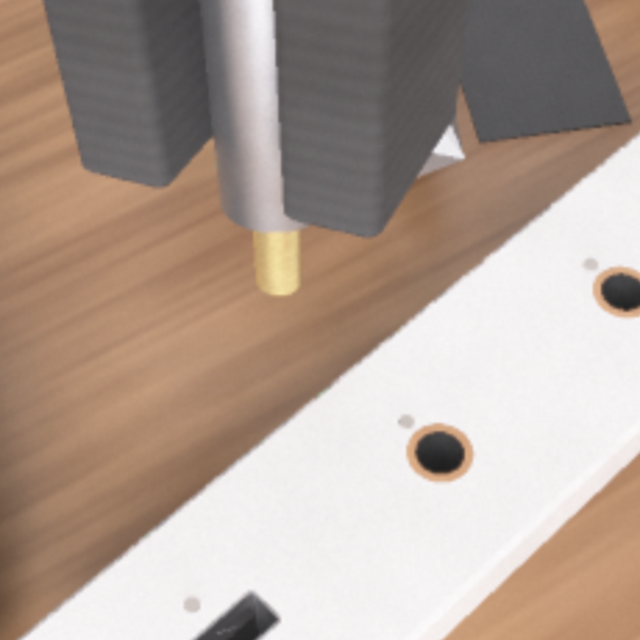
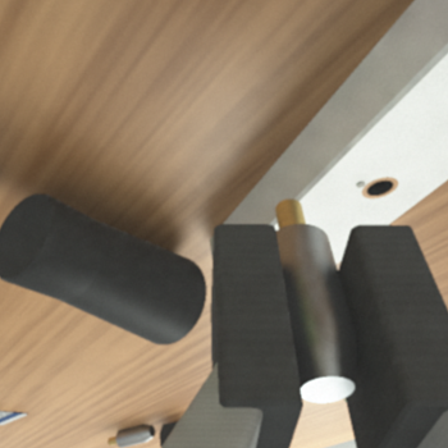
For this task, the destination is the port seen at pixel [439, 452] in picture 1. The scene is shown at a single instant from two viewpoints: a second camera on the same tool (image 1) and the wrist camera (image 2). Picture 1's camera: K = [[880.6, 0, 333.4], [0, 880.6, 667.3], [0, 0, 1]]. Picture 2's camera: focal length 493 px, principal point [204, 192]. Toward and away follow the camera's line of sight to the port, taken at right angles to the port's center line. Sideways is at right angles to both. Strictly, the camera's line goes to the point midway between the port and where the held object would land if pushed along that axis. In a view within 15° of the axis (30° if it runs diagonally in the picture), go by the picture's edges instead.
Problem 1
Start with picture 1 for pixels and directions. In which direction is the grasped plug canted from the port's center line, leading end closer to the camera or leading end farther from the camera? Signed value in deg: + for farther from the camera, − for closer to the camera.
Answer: -13
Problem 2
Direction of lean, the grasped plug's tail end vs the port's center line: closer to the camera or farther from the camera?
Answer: Farther
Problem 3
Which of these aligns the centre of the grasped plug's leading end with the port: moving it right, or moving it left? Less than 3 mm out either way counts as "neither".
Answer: Right
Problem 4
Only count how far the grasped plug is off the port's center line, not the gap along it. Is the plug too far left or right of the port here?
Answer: left
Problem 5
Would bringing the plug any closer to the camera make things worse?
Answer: No
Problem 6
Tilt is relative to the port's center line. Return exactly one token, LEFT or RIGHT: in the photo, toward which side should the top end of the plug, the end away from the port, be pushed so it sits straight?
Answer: RIGHT
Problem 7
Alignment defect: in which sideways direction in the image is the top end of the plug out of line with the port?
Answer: Left
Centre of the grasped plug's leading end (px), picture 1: [279, 286]
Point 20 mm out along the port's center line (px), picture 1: [467, 349]
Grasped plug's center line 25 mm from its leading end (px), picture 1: [269, 60]
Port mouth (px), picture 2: [379, 188]
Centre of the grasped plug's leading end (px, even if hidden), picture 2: [287, 205]
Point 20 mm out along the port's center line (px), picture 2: [410, 264]
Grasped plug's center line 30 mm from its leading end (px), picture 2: [315, 335]
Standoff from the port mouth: 8.4 mm
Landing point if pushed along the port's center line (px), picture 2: [279, 173]
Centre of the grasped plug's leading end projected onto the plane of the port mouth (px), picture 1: [281, 333]
